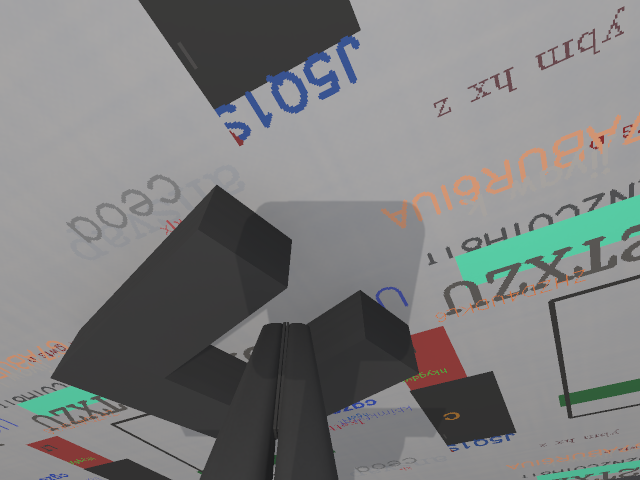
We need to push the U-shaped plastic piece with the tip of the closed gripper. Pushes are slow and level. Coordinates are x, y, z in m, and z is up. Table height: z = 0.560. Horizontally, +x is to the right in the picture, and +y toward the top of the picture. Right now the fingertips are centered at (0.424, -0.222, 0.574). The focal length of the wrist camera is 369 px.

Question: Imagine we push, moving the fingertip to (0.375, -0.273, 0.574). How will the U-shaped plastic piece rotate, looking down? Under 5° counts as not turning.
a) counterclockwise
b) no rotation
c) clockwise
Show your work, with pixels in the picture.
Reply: The push goes from (286, 327) to (169, 408).
In the picture, it goes mostly left.
The center of mass is at (230, 355). Projected to the push's height, it's at (227, 366).
The push's line passes through the center of mass.
Pushing left, through the center of mass, slides it with almost no turn.
Answer: b
